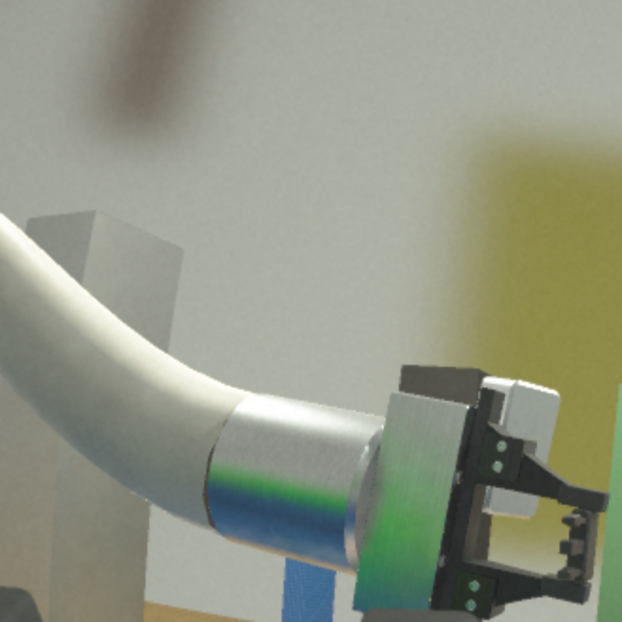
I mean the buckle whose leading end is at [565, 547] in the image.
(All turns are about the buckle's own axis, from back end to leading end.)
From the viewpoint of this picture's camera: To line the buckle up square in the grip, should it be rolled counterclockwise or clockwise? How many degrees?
Clockwise, 7 degrees
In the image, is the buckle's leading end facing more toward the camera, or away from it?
Toward
